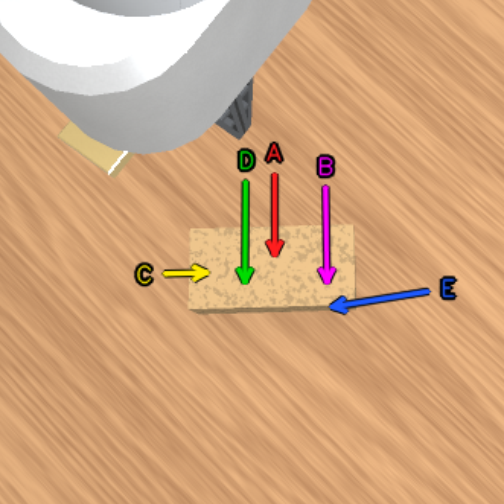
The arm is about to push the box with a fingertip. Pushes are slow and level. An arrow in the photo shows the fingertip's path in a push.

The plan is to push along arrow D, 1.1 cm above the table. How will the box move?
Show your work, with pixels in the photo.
The push goes from [245, 181] to [244, 281].
In the photo, it goes mostly down.
The center of mass is at [274, 270].
The push's line passes left of the center of mass.
Pushing down, left of the center of mass, turns it counterclockwise.
Answer: It slides, and turns counterclockwise by about 35° (seen from above).
